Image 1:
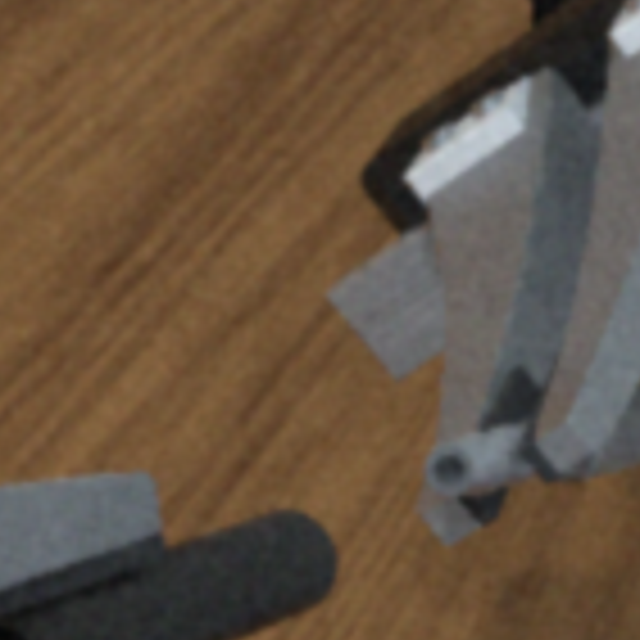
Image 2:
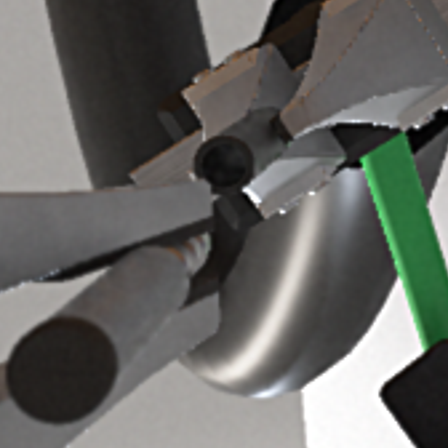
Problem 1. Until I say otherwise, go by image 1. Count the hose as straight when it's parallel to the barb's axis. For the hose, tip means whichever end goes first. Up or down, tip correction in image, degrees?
Down 2.5°

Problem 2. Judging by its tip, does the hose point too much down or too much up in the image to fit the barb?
up

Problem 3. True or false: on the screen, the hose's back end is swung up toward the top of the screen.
False

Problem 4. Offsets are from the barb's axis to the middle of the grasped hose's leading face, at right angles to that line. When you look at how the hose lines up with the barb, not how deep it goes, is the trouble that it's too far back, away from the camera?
Yes

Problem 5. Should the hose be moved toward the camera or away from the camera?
toward the camera

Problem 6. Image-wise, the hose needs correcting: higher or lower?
Higher

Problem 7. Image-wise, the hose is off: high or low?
Low

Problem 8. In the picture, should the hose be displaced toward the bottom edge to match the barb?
No
